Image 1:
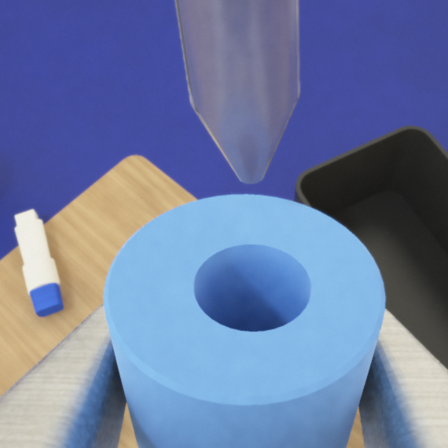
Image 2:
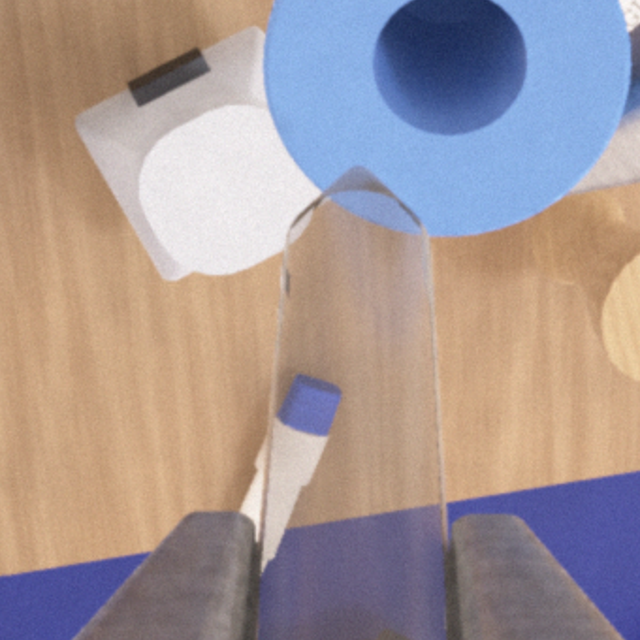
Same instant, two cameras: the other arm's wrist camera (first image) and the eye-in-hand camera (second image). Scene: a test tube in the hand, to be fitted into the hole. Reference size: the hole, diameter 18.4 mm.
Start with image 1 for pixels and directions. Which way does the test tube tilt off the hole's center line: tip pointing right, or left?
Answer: Right
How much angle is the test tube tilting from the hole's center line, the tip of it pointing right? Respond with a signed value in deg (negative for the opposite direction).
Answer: 5
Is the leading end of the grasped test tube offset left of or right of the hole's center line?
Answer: Left
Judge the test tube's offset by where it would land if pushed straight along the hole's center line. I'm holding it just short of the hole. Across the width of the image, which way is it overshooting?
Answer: To the left.
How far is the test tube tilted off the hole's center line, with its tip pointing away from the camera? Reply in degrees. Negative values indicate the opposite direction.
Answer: -2
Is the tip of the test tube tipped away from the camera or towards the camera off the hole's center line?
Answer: Towards
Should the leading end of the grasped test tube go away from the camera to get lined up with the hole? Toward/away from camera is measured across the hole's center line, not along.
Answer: No
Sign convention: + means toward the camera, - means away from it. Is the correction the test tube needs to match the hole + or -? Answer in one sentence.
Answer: The correction is +.
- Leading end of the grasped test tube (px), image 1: (251, 177)
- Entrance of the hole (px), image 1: (252, 284)
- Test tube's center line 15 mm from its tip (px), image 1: (244, 91)
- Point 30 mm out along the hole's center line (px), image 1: (258, 113)
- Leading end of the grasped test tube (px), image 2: (358, 180)
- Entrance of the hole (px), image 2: (450, 64)
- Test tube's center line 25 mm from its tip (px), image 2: (356, 312)
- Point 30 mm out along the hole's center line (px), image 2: (453, 183)
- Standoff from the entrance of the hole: 9.9 mm
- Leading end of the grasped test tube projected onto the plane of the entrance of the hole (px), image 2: (362, 142)
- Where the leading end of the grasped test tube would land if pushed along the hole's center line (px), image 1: (250, 222)
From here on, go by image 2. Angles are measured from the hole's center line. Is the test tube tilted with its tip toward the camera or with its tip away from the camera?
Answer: It's tilted 5° with its tip toward the camera.
